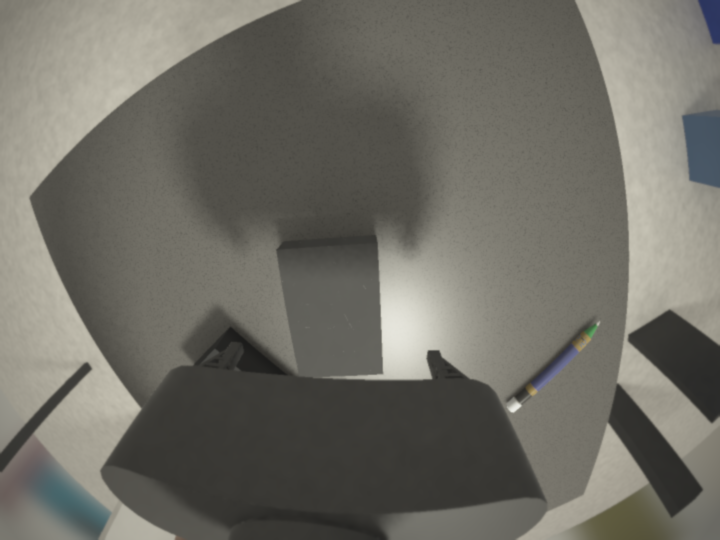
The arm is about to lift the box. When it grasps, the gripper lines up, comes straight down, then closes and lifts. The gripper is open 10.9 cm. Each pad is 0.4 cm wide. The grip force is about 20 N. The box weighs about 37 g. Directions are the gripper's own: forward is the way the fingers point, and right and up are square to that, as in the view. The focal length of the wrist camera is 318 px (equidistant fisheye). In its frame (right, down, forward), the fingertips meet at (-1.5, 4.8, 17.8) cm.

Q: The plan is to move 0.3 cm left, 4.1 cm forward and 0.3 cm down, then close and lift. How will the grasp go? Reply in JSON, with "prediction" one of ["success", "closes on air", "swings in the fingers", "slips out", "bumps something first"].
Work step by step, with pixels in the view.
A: Open fingertips: (257, 318) and (410, 323)
Their height above the table: 2.5 cm
Way in: clear.
Between the pads: nothing. They close 0.4 cm short of it.
Answer: {"prediction": "closes on air"}

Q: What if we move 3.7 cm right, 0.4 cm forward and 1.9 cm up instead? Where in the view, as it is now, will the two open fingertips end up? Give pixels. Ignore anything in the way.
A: (301, 320) and (488, 323)

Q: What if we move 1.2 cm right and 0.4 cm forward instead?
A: (263, 345) and (445, 350)

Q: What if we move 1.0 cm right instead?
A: (259, 348) and (443, 354)

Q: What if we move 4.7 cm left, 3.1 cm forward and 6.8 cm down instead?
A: (215, 388) and (347, 400)
